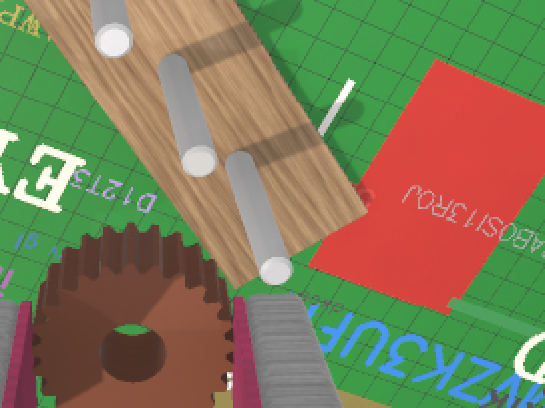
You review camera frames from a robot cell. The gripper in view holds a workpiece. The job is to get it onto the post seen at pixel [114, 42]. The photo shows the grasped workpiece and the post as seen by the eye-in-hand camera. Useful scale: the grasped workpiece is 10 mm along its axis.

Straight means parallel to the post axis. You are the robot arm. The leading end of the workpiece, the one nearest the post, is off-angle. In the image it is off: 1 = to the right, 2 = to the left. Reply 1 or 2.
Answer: 1

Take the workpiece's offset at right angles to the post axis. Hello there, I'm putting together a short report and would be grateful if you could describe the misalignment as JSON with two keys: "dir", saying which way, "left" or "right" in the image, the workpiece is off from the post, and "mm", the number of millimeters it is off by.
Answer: {"dir": "left", "mm": 3.7}

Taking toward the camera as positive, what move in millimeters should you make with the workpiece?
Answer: 12.1 mm

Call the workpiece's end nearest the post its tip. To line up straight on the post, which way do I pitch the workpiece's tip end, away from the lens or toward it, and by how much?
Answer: Toward the lens, 4.5°
